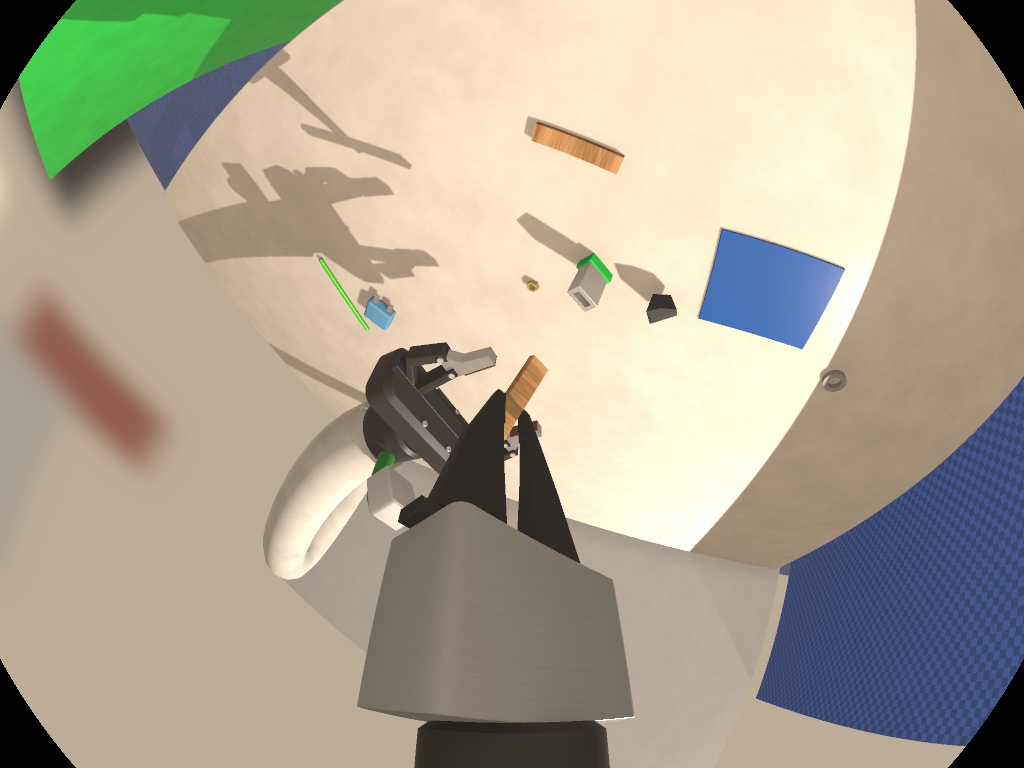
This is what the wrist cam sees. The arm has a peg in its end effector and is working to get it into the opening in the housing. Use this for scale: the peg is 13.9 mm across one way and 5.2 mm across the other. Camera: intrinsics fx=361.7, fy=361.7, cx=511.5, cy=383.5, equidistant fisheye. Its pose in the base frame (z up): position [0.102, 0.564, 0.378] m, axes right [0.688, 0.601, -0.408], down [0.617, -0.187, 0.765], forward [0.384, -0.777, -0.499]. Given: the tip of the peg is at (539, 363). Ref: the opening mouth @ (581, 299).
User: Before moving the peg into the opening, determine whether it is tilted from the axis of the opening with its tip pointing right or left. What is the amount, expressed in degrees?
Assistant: 6° right
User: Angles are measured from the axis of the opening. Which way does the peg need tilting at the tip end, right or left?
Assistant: Left
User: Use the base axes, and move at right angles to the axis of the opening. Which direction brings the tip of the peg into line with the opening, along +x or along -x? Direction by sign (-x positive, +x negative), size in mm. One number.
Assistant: -5.9
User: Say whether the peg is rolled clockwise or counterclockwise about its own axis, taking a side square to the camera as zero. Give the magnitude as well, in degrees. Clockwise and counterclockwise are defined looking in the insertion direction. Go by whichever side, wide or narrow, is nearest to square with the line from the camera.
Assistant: 26° clockwise
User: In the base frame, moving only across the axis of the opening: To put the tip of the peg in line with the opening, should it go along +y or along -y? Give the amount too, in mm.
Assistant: 4.4 mm +y
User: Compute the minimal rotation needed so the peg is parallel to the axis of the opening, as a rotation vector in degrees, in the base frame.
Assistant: [-9, 2, 0]
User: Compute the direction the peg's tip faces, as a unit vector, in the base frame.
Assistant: [0.03, 0.15, -0.99]
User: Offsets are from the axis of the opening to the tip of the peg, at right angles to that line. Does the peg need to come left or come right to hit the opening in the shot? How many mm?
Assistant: Right, 7.3 mm
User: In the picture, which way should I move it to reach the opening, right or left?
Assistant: right
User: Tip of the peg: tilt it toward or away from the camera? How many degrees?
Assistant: Away, 7°
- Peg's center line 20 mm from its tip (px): (522, 388)
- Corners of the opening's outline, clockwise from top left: (573, 293), (578, 291), (590, 305), (585, 307)
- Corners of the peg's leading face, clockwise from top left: (529, 356), (534, 354), (548, 370), (543, 370)
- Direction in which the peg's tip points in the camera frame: [0.51, -0.77, 0.39]
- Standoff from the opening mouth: 66.6 mm
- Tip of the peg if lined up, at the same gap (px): (550, 367)
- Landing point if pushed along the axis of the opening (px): (572, 295)
